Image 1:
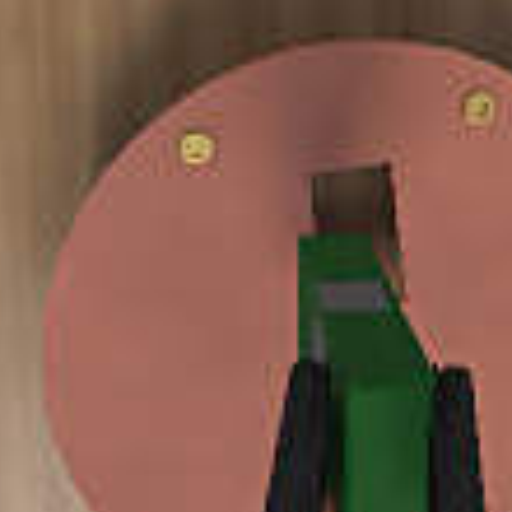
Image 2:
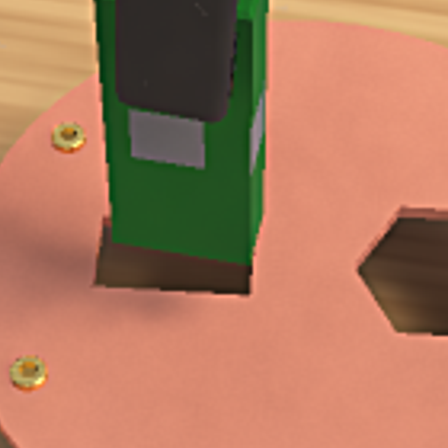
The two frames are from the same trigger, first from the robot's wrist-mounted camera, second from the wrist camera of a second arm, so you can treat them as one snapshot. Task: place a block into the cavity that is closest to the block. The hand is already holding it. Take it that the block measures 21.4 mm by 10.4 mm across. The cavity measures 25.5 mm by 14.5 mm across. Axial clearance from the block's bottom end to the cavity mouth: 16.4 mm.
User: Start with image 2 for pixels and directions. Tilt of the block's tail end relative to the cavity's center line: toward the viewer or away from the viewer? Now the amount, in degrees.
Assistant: 0°
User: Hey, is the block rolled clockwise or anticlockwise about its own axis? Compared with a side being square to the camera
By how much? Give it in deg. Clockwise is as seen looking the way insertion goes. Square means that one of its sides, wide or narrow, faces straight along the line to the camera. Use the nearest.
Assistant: clockwise, 14°
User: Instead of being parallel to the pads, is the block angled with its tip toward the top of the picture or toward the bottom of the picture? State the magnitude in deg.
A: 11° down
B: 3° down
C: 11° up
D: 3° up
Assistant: A
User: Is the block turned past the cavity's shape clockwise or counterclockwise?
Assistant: clockwise
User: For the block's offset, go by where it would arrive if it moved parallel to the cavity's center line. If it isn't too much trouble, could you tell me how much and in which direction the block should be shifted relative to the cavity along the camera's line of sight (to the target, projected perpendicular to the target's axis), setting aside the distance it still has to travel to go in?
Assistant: 8 mm away from the camera
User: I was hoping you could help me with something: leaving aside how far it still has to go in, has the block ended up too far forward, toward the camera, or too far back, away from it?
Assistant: forward
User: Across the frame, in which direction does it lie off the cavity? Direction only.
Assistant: right
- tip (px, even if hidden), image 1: (329, 297)
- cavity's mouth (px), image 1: (358, 238)
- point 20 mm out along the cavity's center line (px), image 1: (376, 279)
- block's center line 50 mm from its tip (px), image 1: (383, 450)
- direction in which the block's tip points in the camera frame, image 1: [-0.17, -0.24, 0.96]
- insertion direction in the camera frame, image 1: [-0.16, -0.24, 0.96]
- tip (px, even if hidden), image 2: (188, 230)
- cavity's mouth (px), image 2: (175, 254)
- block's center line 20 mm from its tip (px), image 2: (186, 145)
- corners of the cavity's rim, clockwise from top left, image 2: (102, 215), (256, 224), (250, 295), (91, 286)
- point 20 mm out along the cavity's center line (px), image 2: (172, 177)
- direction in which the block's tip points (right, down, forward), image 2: [-0.01, 0.63, 0.78]
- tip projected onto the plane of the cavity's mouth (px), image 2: (190, 292)
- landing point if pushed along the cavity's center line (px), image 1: (318, 262)
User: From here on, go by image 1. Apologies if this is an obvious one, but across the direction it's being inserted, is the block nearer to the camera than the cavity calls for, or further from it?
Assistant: further
